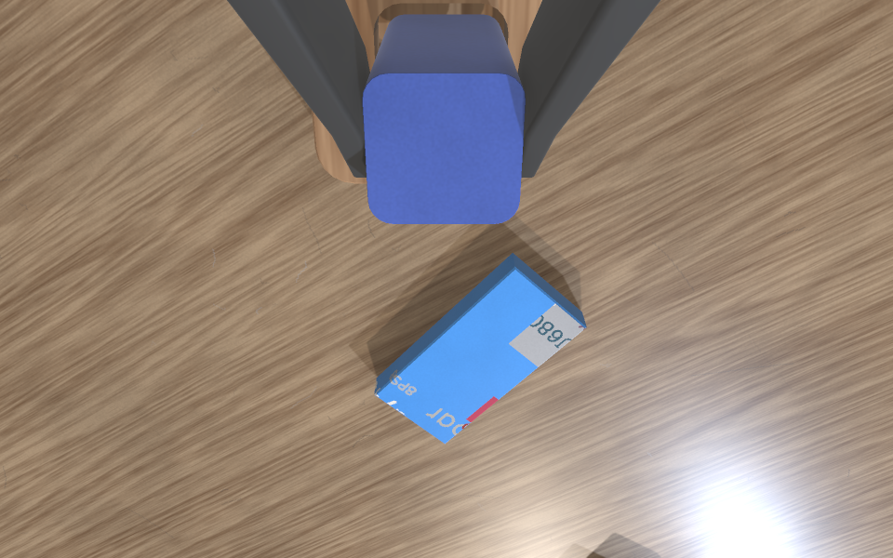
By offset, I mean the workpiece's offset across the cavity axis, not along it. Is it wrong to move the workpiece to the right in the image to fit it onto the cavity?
Yes
